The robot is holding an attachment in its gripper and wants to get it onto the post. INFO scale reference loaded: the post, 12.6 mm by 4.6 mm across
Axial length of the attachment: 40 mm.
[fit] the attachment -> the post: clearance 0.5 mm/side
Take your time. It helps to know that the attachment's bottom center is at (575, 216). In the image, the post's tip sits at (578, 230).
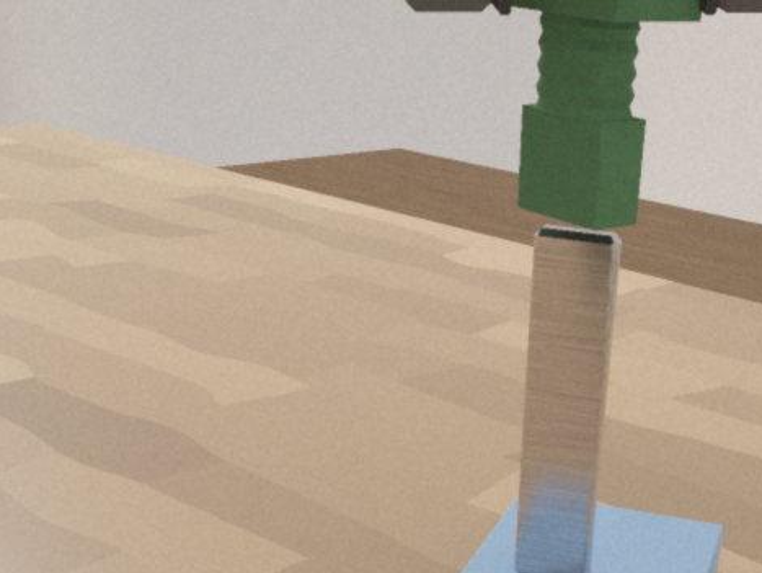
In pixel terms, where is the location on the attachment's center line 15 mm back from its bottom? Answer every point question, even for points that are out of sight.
(583, 106)

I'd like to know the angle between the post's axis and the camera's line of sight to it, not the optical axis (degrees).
79

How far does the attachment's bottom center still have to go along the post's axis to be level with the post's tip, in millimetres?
2.2 mm

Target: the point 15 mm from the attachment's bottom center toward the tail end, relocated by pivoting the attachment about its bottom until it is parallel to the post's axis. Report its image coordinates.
(584, 105)

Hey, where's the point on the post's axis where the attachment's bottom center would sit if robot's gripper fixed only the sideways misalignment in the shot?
(579, 215)

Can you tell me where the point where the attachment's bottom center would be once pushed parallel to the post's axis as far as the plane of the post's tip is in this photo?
(574, 231)

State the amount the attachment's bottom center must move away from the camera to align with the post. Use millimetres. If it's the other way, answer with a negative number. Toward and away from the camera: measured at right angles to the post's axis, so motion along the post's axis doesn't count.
1.0

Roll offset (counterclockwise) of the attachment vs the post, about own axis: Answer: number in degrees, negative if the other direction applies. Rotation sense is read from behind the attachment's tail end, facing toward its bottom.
-33

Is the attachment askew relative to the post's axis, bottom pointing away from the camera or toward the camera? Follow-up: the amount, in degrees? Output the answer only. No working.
1 degree away

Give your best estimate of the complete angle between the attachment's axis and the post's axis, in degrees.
1
